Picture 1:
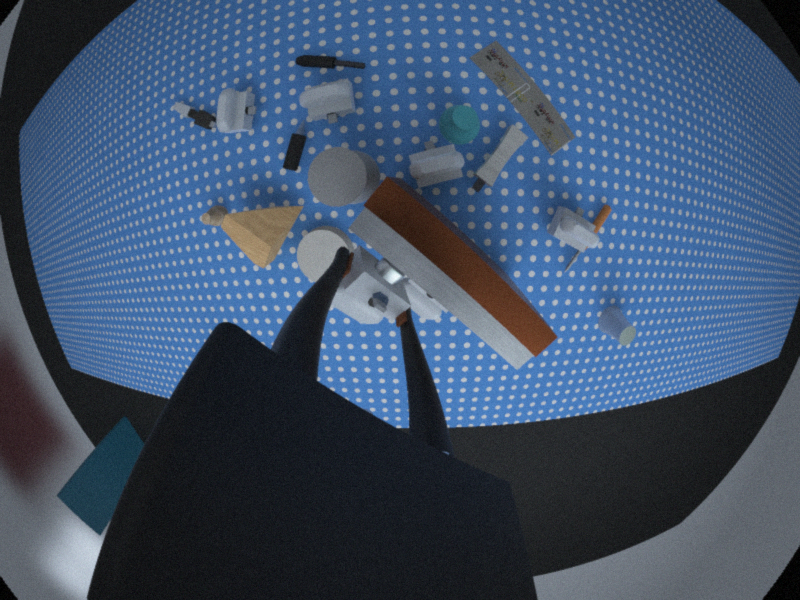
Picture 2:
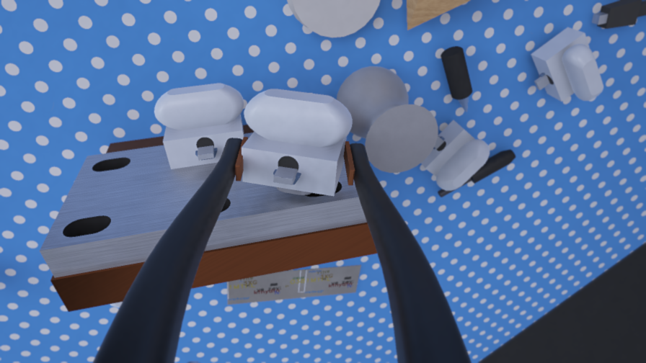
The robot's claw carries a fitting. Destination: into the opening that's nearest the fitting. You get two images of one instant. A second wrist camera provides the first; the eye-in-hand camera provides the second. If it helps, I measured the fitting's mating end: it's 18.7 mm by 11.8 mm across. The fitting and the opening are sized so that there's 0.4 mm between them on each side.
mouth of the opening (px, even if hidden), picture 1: (382, 249)
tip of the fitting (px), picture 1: (395, 266)
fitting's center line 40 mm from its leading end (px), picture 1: (350, 306)
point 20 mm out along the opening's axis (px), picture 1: (362, 273)
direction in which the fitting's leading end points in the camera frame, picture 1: [0.72, -0.60, -0.35]
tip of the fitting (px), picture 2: (295, 187)
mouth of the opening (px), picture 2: (321, 187)
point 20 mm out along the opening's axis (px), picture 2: (319, 150)
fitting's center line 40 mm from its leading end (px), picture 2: (298, 105)
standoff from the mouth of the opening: 3.1 mm
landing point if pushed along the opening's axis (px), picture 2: (295, 192)
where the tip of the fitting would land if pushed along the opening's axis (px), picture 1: (398, 262)

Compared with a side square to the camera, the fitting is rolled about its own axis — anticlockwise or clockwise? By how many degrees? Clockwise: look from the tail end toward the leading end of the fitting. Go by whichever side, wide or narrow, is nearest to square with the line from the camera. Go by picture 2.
clockwise, 12 degrees

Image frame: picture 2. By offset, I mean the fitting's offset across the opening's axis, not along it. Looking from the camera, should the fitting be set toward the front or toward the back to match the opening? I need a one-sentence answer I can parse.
It should be set toward the back.

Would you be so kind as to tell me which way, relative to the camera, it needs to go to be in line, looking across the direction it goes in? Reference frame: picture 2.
Away from the camera

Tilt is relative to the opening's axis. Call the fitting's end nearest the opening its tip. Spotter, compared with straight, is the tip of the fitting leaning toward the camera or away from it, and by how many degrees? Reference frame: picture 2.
Toward the camera, 2°

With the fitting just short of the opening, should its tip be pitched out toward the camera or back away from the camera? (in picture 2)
Back away from the camera

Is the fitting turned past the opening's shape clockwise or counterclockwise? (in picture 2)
clockwise

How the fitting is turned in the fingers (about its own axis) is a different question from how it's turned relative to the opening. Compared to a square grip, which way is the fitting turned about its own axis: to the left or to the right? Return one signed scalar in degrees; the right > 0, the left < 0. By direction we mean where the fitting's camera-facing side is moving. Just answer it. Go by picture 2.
-13
